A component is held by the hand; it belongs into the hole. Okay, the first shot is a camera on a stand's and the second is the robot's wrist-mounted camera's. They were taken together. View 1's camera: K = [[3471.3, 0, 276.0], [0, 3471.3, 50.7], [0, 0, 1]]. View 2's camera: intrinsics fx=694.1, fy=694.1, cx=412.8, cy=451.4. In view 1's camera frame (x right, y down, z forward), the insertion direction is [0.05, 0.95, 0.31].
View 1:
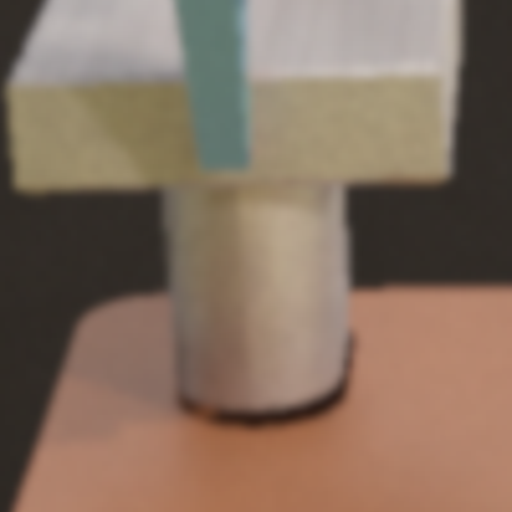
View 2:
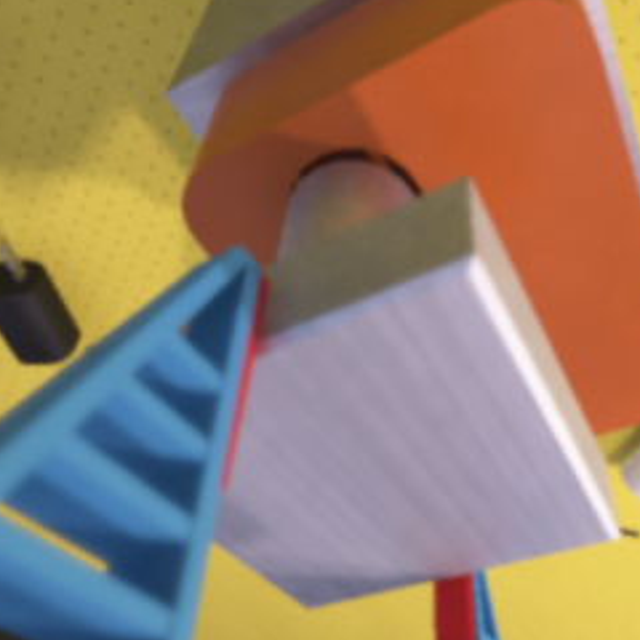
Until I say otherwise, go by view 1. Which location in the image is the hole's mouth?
[267, 368]

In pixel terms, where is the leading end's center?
[263, 350]

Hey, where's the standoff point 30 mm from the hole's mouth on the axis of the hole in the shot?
[255, 173]

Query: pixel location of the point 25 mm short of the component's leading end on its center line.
[253, 188]

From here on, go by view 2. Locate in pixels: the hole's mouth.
[381, 251]

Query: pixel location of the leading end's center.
[379, 261]

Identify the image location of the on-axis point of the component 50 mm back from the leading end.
[365, 479]

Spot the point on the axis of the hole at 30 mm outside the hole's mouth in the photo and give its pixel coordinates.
[374, 364]

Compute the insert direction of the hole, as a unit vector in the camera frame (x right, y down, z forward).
[0.01, -0.79, 0.62]

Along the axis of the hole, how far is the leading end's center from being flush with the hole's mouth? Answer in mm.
2.8 mm

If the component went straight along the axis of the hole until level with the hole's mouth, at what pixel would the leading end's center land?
[379, 251]

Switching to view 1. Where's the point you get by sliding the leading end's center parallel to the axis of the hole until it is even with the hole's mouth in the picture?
[264, 368]

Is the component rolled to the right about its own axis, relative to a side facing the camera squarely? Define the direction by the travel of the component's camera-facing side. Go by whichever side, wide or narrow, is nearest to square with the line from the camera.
No

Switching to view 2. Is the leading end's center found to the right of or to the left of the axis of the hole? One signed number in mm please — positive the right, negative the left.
-0.3
